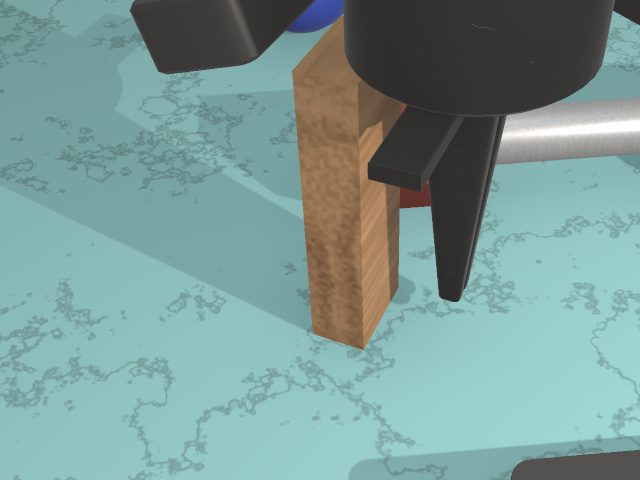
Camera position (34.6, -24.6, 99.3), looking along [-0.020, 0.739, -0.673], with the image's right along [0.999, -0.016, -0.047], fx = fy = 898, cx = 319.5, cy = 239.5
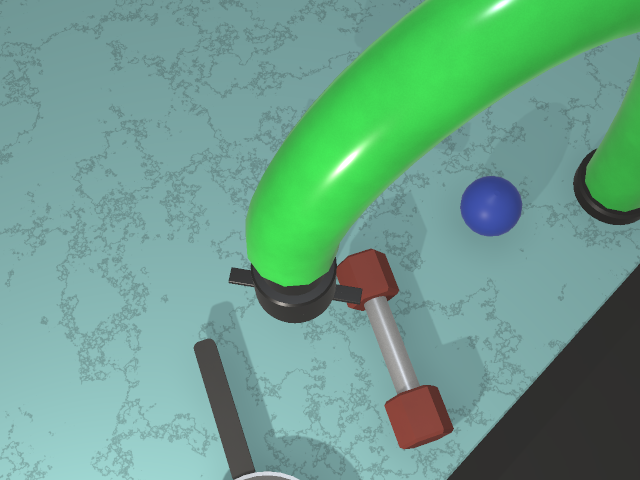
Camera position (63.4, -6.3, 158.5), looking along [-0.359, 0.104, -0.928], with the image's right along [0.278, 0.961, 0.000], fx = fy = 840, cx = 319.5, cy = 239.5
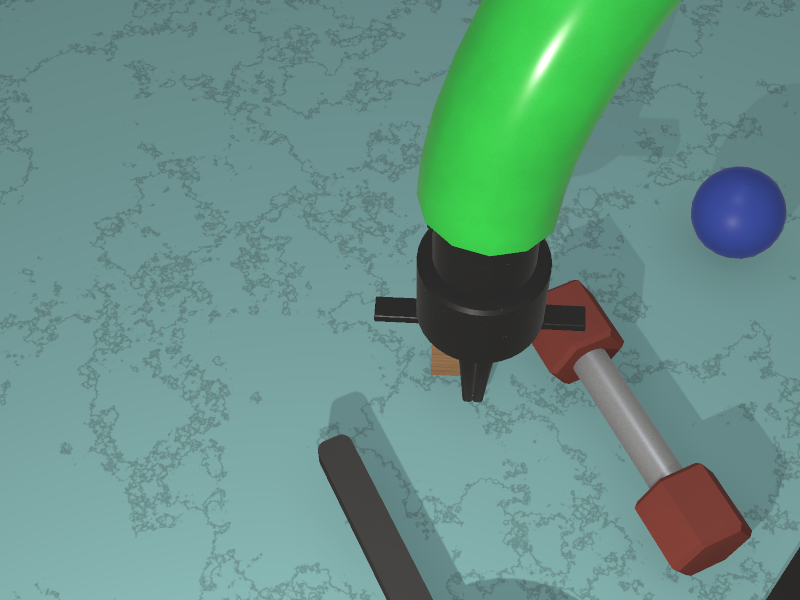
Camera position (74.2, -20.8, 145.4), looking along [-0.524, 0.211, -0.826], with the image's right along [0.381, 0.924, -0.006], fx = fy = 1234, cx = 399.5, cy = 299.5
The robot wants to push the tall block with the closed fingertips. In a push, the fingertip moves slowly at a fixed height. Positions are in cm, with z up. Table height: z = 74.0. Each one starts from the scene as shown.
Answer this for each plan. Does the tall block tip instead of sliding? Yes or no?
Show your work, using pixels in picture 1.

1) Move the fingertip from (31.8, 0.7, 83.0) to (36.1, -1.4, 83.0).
Center of mass: (353, 195)
Path: (247, 92) to (381, 122)
The push is 9.0 cm up, and the edge of the base is 1.0 cm past the center of mass.
Tipping takes table friction over about 0.1, and most tables have more.
Answer: Yes

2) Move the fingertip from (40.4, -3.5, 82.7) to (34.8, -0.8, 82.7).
Center of mass: (353, 195)
Path: (532, 163) to (340, 120)
The push is 8.7 cm up, and the edge of the base is 1.0 cm past the center of mass.
Tipping takes table friction over about 0.1, and most tables have more.
Answer: Yes
